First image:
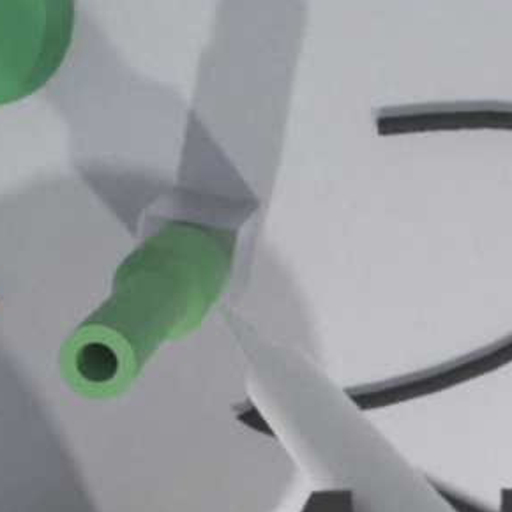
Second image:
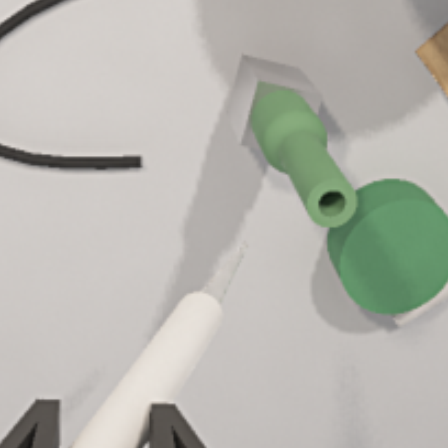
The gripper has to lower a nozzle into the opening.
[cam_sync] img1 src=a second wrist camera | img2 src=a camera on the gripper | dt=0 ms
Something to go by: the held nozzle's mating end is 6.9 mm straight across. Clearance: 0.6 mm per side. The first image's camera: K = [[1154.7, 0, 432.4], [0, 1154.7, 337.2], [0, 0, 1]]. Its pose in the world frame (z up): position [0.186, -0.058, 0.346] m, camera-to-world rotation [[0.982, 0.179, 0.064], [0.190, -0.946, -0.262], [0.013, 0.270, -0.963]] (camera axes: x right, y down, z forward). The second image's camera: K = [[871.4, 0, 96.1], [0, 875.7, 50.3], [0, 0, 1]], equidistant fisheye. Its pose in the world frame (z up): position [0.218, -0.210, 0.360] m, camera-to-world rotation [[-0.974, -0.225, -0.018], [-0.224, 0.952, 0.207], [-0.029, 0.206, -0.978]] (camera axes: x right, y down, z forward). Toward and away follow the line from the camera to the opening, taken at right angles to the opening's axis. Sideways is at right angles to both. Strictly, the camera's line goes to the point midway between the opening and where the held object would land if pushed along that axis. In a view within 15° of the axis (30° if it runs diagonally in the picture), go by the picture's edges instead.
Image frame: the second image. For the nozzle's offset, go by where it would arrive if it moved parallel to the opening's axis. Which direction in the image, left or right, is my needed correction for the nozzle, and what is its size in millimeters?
Right, 27 mm
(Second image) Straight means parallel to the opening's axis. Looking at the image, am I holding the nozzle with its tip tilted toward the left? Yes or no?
No
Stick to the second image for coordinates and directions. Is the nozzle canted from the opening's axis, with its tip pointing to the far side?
Yes
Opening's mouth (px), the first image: [96, 362]
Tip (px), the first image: [219, 302]
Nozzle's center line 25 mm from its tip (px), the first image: [248, 338]
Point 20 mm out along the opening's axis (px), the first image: [66, 395]
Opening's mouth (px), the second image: [332, 203]
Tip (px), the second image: [245, 244]
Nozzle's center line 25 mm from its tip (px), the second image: [223, 277]
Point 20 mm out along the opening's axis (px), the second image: [348, 231]
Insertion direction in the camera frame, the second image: [0.03, -0.21, 0.98]
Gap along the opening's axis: 2 mm
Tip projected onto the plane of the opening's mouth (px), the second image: [244, 241]
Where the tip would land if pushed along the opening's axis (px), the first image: [220, 300]
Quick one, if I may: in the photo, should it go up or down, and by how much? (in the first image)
Down, 12 mm
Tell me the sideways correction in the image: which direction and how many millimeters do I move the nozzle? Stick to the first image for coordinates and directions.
Left, 25 mm
